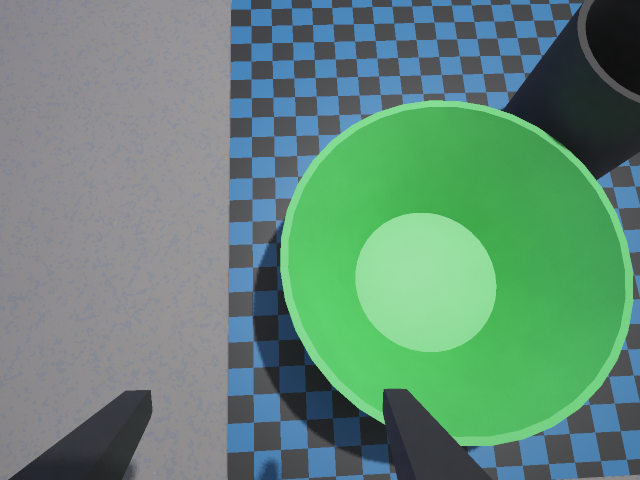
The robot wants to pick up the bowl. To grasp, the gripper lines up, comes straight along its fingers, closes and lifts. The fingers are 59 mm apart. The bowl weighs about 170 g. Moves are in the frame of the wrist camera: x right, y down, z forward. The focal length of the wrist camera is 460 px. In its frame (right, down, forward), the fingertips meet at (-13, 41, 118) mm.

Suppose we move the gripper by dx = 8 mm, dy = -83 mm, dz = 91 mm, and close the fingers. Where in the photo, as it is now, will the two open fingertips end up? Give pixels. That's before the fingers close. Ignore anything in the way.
(242, 146) and (372, 147)

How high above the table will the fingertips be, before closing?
70 mm

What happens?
The fingers miss it, and close on air.

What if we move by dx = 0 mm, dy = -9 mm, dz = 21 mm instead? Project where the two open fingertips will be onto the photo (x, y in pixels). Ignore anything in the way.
(177, 346) and (373, 345)

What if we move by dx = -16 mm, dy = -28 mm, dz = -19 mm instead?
(43, 299) and (319, 299)

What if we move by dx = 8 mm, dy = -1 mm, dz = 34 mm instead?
(213, 361) and (392, 360)

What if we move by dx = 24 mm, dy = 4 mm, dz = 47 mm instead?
(268, 364) and (432, 364)
